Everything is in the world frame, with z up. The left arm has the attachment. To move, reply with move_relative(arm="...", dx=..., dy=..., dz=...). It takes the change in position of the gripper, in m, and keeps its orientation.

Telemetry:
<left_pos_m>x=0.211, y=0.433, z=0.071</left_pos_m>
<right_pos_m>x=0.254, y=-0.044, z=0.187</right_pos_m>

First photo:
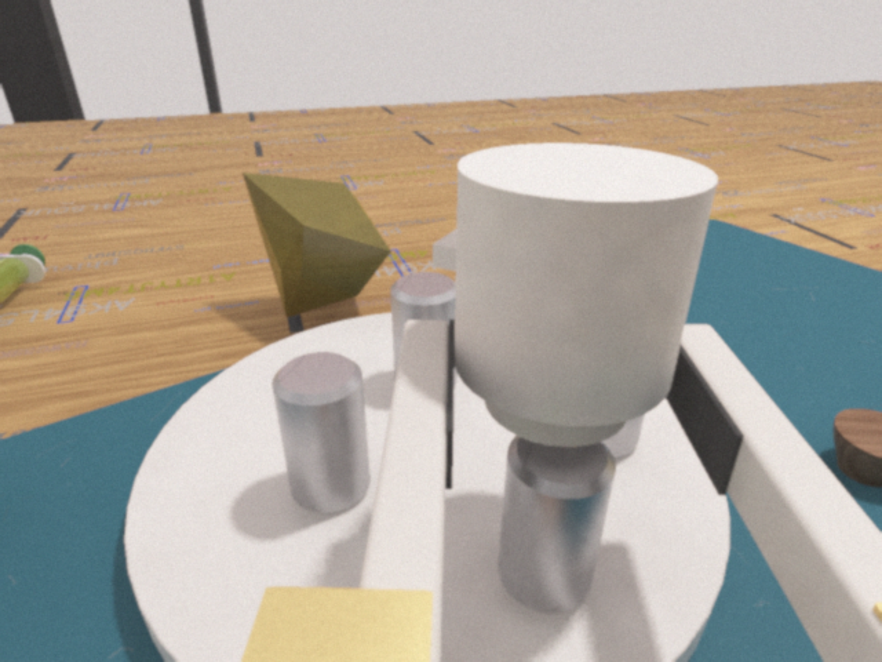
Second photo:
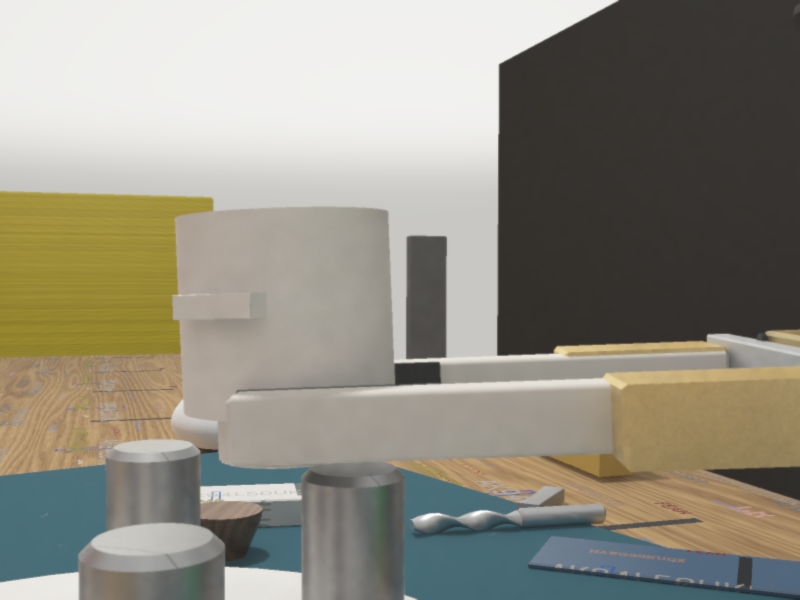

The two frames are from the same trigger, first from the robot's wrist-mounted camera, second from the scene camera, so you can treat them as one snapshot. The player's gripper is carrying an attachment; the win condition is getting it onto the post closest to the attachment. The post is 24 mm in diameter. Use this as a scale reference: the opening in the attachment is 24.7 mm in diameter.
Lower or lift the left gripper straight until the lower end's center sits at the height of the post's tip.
move_relative(arm="left", dx=0.000, dy=0.000, dz=-0.003)
